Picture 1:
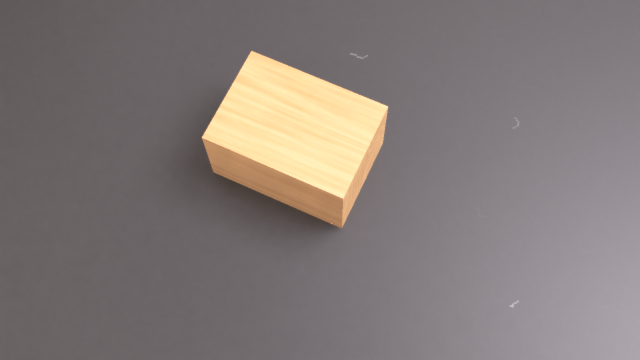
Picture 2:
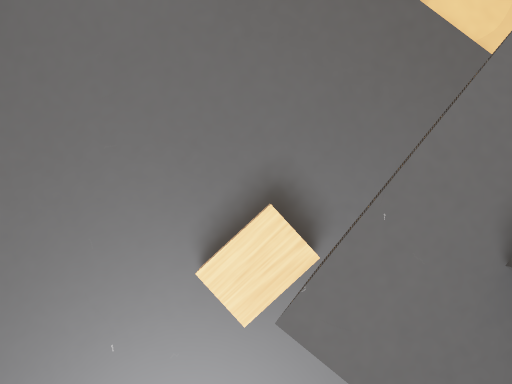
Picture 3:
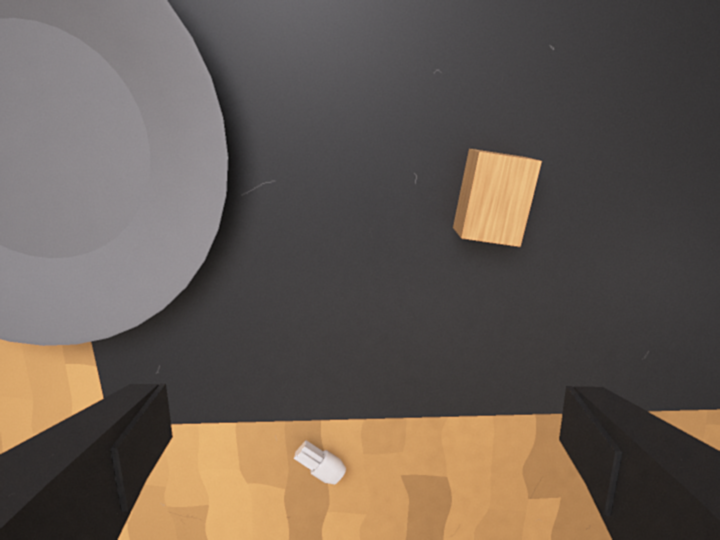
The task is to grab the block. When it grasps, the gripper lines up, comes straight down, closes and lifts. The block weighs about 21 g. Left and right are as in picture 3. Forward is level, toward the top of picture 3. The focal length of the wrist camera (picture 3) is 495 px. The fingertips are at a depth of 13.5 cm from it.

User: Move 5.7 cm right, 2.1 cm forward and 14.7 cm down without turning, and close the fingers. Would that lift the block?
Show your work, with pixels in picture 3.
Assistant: Open fingertips: (372, 224) and (570, 225)
Their height above the table: 1.2 cm
Way in: clear.
The fingers overlap it by 1.3 cm from their tips.
Width at the pads: 3.3 cm
Once gripped, the pads press on it about 5° from head-on.
Weight: about 21 g
Center of mass: (494, 196), 1.7 cm horizontally from the middle of where it's gripped
The pads can hold that.
Answer: Yes.

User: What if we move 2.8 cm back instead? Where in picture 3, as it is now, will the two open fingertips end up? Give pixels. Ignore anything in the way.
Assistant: (181, 494) and (550, 497)

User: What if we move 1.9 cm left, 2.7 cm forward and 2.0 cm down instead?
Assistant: (122, 293) and (483, 295)

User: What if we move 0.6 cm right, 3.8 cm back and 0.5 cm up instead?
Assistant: (199, 534) and (573, 537)

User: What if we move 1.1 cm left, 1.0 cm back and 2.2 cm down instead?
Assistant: (166, 397) and (498, 399)

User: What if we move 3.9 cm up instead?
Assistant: (95, 522) and (637, 527)

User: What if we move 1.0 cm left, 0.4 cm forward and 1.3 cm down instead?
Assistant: (152, 373) and (514, 375)

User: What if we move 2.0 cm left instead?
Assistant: (97, 409) and (488, 412)

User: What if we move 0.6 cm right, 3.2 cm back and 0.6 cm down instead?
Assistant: (209, 490) and (562, 492)
